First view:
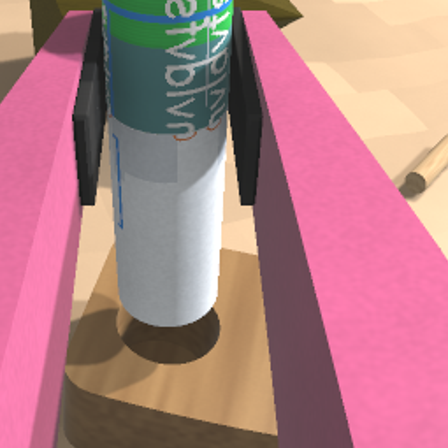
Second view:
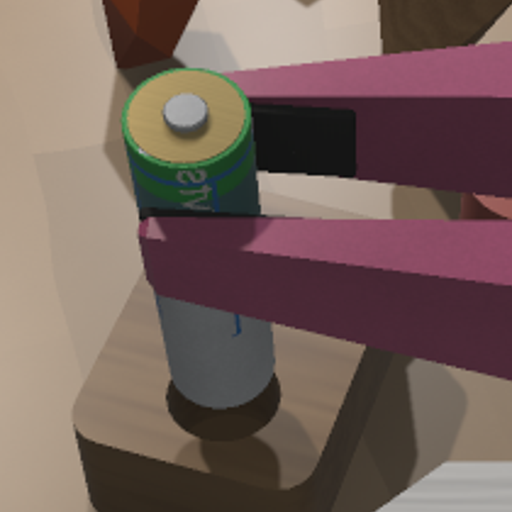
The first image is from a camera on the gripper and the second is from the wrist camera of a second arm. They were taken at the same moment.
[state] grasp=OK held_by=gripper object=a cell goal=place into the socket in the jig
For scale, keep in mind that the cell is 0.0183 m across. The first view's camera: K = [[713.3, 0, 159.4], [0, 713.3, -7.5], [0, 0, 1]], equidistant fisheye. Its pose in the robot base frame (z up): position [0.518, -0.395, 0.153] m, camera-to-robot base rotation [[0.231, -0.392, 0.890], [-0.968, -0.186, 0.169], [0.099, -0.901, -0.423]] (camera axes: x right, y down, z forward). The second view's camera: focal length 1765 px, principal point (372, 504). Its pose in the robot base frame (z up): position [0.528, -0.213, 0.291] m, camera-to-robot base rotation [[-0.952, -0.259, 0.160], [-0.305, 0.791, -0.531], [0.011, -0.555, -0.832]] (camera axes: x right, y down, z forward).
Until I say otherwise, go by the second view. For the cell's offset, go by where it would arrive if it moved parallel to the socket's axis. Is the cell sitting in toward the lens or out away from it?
in
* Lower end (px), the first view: (167, 290)
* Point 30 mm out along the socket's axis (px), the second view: (212, 284)

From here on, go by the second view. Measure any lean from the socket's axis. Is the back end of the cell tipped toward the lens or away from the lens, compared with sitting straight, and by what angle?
Toward the lens, 5.9°
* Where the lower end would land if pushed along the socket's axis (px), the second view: (225, 401)
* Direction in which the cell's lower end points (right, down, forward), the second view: [0.00, 0.46, 0.89]
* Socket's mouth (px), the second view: (223, 395)
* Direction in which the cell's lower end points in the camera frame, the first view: [0.01, 0.91, 0.42]
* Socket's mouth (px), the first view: (168, 323)
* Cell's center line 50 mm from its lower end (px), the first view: (167, 60)
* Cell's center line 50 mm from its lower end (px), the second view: (195, 182)
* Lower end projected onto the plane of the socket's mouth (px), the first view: (162, 325)

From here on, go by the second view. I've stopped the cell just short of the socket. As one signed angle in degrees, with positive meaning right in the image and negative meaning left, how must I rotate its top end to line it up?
1.5°
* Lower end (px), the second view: (222, 363)
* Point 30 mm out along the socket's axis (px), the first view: (187, 215)
